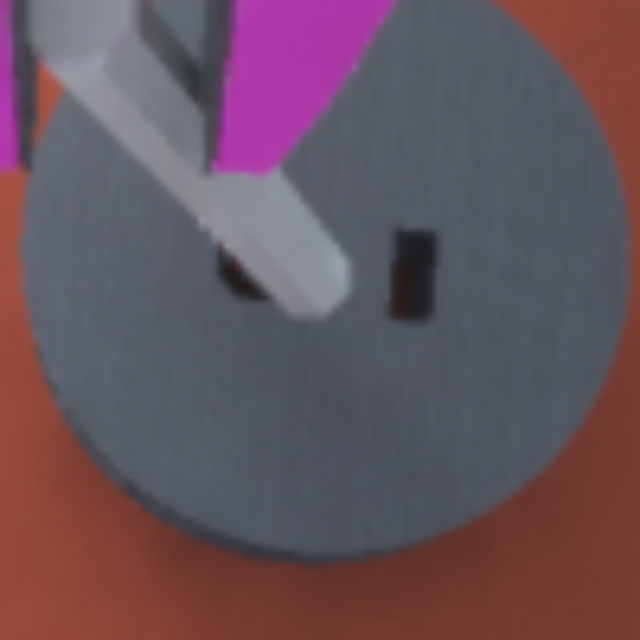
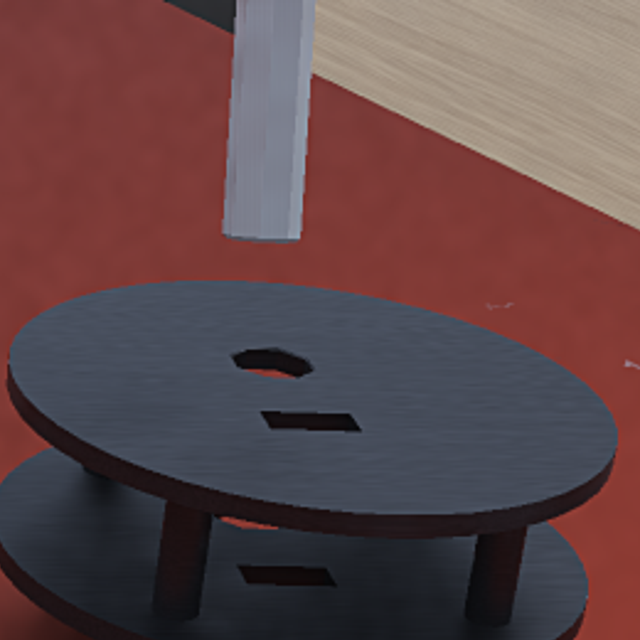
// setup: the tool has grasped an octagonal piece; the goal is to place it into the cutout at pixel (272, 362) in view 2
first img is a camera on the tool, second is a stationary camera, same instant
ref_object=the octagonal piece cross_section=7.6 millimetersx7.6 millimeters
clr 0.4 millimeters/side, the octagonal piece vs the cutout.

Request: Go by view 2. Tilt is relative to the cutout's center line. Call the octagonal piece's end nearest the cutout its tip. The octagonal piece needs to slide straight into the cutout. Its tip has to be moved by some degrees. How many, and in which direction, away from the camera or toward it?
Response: 15 degrees, away from the camera.
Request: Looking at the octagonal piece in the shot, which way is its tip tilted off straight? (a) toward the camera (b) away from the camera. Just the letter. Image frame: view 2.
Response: a
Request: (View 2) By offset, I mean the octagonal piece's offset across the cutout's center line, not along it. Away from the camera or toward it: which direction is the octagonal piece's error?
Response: Toward the camera.
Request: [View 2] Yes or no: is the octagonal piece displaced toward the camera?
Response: Yes
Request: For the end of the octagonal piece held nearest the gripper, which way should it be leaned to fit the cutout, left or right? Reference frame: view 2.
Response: right
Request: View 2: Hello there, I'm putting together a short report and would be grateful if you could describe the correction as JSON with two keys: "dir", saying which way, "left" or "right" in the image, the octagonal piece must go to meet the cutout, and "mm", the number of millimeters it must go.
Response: {"dir": "right", "mm": 3}
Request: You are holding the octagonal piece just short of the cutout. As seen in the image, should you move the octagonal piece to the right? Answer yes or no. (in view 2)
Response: Yes
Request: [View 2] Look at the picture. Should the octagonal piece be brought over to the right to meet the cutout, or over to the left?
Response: right
